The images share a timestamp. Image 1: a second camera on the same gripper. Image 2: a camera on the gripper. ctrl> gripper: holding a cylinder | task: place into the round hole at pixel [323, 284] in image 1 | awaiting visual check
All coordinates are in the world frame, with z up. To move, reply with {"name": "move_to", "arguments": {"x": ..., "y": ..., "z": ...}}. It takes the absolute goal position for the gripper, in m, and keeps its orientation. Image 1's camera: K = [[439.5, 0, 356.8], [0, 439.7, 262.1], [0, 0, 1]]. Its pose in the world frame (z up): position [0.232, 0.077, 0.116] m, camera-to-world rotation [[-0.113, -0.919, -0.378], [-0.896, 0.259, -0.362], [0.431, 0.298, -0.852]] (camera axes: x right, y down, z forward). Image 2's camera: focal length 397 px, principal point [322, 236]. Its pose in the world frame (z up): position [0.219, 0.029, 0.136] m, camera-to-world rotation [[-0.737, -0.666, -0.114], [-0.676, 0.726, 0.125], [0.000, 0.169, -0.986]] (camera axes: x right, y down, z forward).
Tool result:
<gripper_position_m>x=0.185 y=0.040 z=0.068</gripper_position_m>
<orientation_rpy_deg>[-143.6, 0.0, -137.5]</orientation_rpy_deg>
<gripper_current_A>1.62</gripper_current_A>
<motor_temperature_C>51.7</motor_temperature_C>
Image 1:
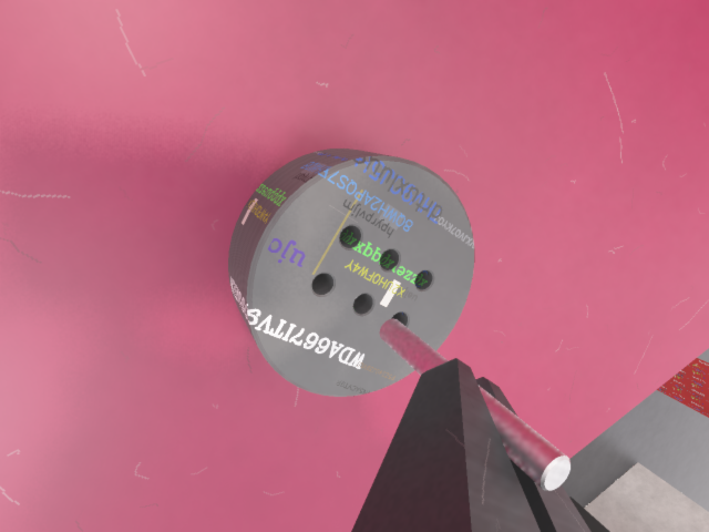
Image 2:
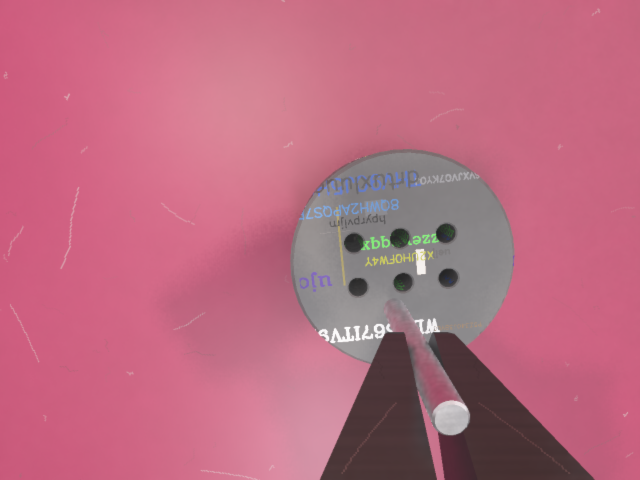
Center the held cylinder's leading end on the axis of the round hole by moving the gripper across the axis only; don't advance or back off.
{"name": "move_to", "arguments": {"x": 0.189, "y": 0.046, "z": 0.068}}
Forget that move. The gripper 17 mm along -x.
{"name": "move_to", "arguments": {"x": 0.168, "y": 0.040, "z": 0.068}}
